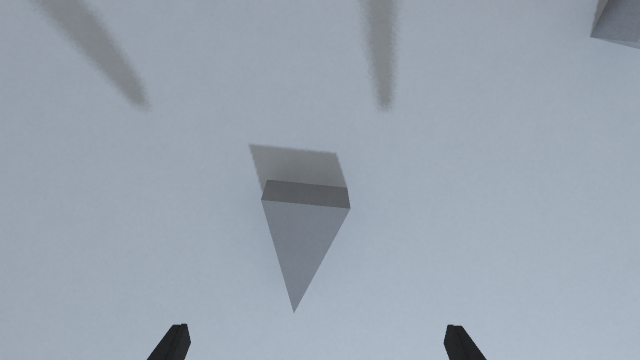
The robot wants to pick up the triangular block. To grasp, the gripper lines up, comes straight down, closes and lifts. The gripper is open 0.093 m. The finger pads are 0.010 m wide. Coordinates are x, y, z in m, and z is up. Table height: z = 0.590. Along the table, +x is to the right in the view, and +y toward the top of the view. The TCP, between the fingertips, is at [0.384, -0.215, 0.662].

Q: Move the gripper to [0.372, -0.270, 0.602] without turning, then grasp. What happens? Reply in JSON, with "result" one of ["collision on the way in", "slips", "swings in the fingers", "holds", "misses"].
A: {"result": "misses"}

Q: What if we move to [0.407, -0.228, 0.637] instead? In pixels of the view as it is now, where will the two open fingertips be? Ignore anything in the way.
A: [264, 306] and [474, 307]
